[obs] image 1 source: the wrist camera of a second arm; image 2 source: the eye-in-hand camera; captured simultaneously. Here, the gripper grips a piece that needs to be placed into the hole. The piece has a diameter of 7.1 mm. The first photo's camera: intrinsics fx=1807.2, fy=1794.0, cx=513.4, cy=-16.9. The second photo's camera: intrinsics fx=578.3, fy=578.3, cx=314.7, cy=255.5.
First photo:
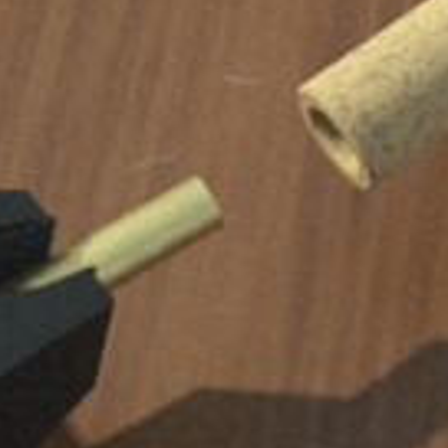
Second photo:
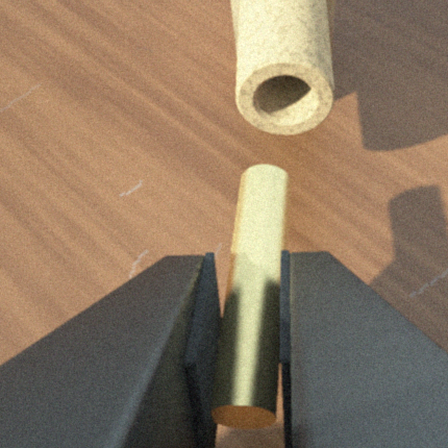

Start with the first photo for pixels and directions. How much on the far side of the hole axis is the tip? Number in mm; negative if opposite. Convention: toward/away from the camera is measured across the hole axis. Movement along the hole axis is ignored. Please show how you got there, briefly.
The first photo: tip at (208, 201), hole at (333, 140)
The second photo: tip at (266, 182), hole at (285, 101)
Let g be the gap along the axis, d the offset away from the first photo's camera, and s the offset downward in the first photo
s ≈ -2.7 mm
In the first photo it looks 16.4 mm out along the axis: 0.97 g + 0.24 d = 16.4
In the second photo it looks 11.0 mm out along the axis: 0.67 g + 0.65 d + 0.36 s = 11.0
Solving: g = 16.6 mm, d = 1.3 mm
Answer: 1.3

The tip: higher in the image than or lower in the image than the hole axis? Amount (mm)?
2.7 mm higher

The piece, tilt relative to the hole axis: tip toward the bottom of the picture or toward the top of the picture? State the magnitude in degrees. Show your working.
Tip at (208, 201)
10 mm back along its center line: (135, 243)
If it were straight, that would be at (138, 250)
The difference has a component of 7.3 px toward the top of the picture
At about 8.43 px/mm, that's 7.3 / 8.43 = 0.9 mm
Its rear end leans asin(0.9 / 10) = 5° that way, so its tip points toward the bottom of the picture
Answer: 5° down
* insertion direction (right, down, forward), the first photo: [0.76, -0.53, 0.37]
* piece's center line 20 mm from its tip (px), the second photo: (254, 305)
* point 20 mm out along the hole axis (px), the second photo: (288, 202)
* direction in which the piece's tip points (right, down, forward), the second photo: [0.02, -0.81, 0.59]
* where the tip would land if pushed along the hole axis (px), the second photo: (266, 100)
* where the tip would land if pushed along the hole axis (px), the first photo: (319, 124)

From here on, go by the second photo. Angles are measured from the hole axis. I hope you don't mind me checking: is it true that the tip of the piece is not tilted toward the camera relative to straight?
Yes

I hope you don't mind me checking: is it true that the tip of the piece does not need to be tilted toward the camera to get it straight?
No
